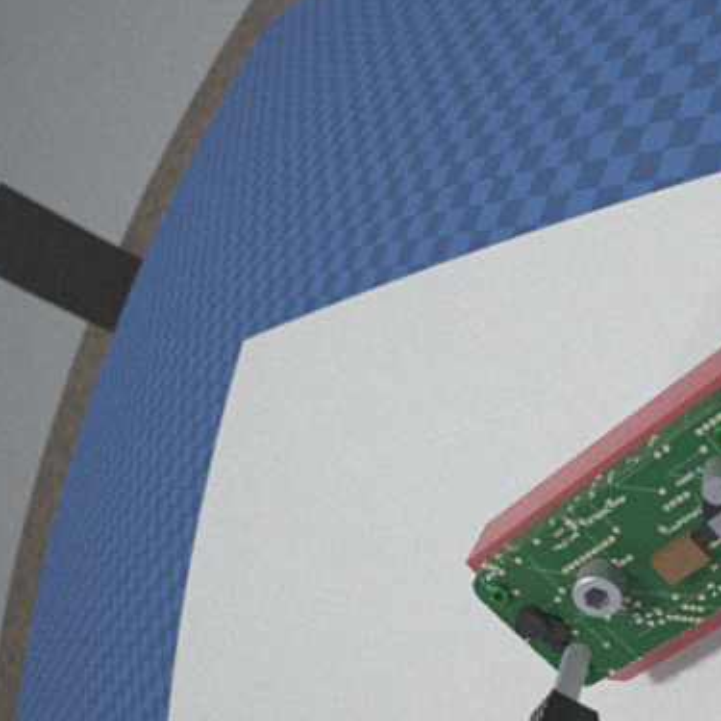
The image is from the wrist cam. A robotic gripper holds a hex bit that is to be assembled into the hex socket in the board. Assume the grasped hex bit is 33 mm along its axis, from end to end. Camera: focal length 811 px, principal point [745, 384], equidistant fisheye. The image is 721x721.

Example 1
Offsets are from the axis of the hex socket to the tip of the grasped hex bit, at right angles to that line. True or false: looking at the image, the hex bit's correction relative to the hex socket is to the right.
True
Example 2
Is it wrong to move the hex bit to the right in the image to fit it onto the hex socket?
No
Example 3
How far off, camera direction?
0.7 mm too far from the camera.
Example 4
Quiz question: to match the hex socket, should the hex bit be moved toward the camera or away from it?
Toward it
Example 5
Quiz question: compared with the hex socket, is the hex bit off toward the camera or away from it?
Away from it
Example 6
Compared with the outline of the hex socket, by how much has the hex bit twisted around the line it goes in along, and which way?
Anticlockwise, 17°.
